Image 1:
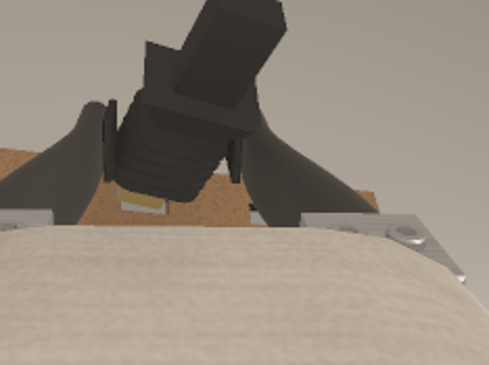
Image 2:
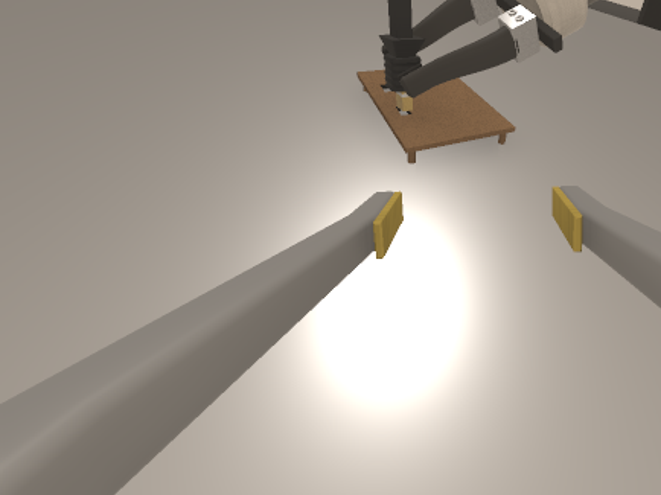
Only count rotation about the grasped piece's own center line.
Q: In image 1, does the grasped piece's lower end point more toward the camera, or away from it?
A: away
